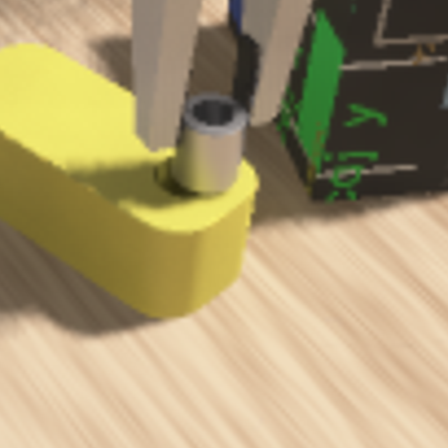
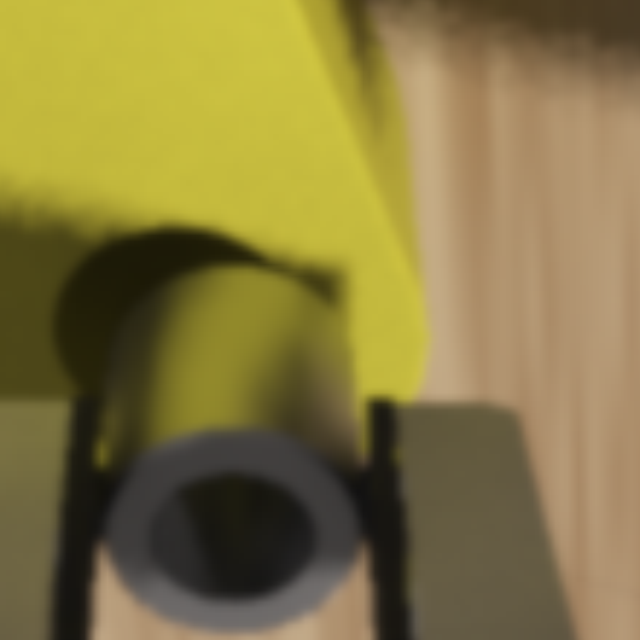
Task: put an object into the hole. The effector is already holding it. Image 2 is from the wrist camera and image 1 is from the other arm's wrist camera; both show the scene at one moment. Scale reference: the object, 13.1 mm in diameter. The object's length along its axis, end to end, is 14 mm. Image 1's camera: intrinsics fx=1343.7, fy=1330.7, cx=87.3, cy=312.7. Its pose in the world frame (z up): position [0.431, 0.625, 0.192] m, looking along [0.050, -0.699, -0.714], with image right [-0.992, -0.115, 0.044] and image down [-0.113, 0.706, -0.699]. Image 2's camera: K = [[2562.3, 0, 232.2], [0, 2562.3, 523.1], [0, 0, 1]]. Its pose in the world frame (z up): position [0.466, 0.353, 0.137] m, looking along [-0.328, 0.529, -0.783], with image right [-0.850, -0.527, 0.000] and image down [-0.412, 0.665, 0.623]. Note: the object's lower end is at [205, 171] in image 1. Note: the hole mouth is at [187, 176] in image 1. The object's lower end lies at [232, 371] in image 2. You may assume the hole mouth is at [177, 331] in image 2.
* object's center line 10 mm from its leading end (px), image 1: [210, 131]
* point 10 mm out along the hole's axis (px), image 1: [192, 135]
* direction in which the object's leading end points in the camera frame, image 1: [-0.04, 0.70, 0.71]
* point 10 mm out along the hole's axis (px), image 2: [173, 443]
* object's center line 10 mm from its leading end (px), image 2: [232, 486]
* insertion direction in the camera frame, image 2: [0.00, -0.62, 0.78]
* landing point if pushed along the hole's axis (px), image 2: [232, 355]
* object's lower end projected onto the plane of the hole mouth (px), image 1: [204, 177]
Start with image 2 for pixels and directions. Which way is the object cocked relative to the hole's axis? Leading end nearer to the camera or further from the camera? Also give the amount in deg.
0°
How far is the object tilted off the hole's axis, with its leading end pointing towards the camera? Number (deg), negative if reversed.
0
